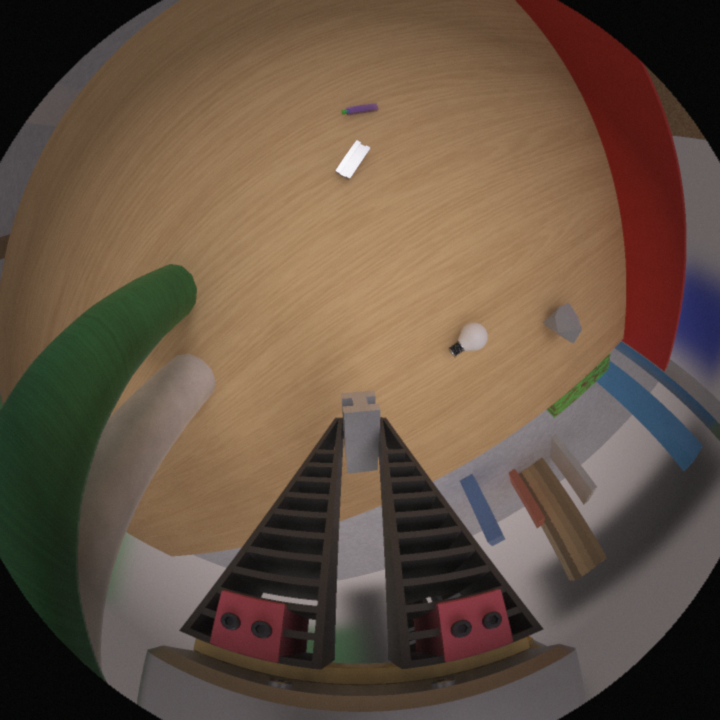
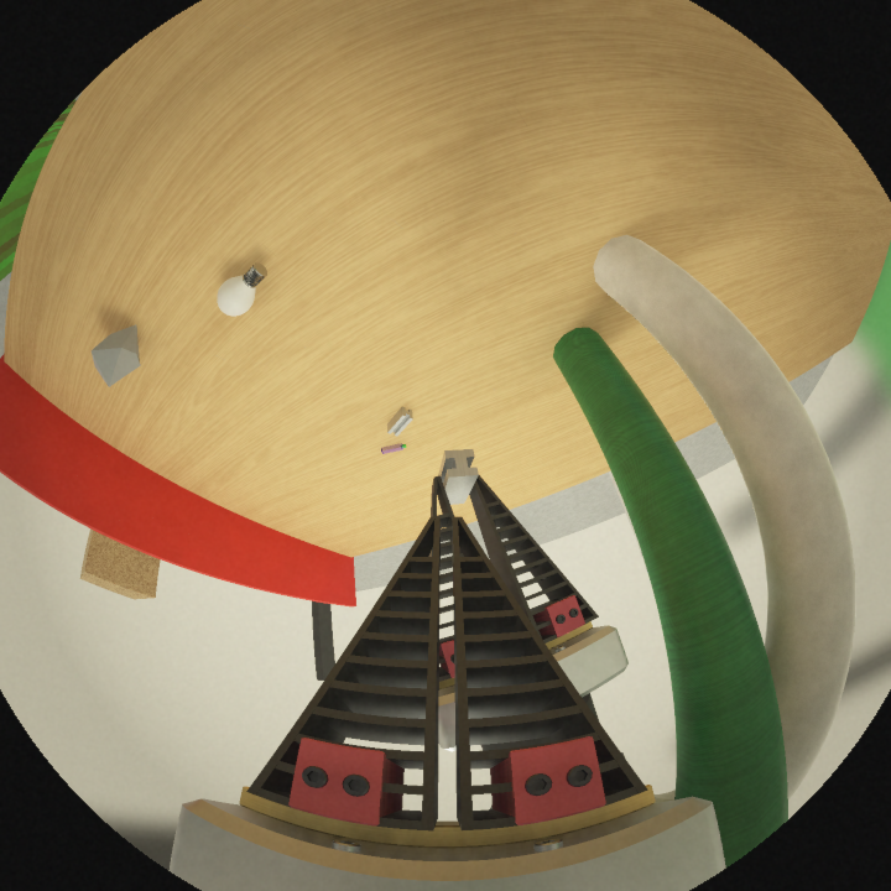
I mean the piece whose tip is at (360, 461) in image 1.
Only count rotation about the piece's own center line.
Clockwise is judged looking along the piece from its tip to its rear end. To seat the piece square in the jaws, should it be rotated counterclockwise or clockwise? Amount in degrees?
8° counterclockwise
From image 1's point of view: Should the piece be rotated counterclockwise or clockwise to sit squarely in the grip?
clockwise
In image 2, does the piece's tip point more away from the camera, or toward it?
toward
